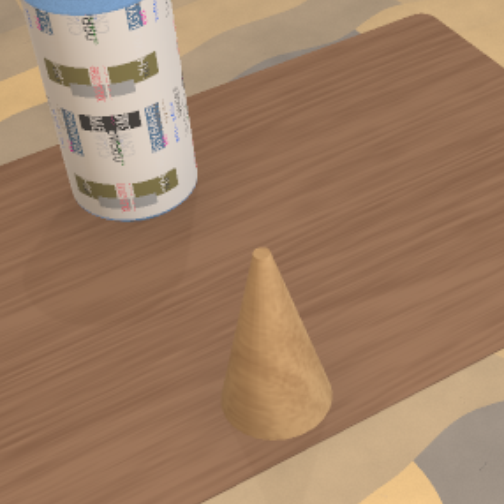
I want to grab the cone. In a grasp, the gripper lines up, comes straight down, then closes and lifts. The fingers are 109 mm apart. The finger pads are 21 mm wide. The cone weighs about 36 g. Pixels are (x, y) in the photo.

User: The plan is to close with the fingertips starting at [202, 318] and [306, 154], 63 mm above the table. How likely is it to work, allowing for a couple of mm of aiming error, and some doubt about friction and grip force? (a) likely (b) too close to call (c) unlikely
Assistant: c
